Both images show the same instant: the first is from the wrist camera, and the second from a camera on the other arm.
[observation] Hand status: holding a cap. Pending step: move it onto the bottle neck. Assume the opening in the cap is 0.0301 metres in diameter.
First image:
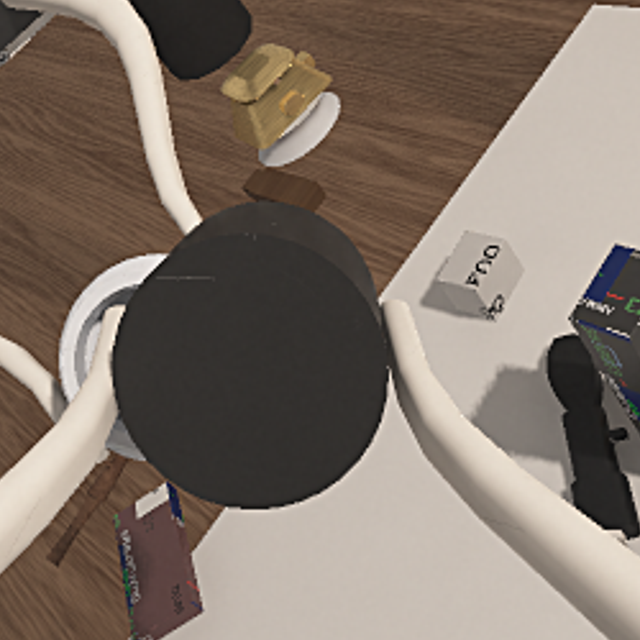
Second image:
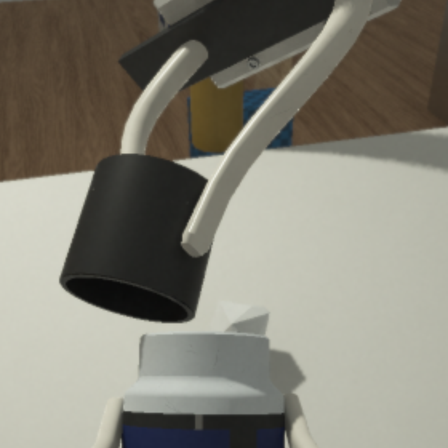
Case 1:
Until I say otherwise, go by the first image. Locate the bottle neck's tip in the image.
(147, 358)
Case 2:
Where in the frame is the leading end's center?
(266, 311)
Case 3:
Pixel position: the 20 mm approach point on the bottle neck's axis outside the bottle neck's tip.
(127, 363)
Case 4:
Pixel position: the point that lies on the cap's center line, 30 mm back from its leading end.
(248, 370)
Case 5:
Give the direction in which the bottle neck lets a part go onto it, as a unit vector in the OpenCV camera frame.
[0.06, 0.22, 0.97]
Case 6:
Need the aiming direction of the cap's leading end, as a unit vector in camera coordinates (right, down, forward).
[0.11, -0.03, 0.99]
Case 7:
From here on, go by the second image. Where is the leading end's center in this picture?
(127, 301)
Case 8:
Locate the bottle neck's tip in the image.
(204, 336)
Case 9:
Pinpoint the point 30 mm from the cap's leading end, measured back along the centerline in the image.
(158, 191)
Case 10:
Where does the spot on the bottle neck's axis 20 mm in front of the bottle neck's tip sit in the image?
(206, 249)
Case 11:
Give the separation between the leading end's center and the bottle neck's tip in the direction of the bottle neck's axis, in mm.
9 mm
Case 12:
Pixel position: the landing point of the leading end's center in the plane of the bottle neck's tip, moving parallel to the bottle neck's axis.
(125, 338)
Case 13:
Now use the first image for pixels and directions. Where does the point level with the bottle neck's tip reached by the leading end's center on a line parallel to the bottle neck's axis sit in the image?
(268, 312)
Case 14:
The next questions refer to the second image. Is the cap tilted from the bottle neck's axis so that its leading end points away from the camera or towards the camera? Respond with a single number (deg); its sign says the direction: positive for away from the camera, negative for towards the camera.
-7
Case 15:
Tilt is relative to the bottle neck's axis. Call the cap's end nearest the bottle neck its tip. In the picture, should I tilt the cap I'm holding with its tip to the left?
No
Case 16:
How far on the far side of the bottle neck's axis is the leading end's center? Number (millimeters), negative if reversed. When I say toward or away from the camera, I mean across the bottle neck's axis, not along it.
10
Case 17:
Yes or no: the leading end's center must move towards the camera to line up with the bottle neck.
yes
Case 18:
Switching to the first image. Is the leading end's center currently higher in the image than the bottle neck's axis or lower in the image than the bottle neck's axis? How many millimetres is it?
higher, 7 mm
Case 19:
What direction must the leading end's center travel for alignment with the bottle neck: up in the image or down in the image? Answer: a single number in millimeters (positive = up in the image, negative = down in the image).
-7
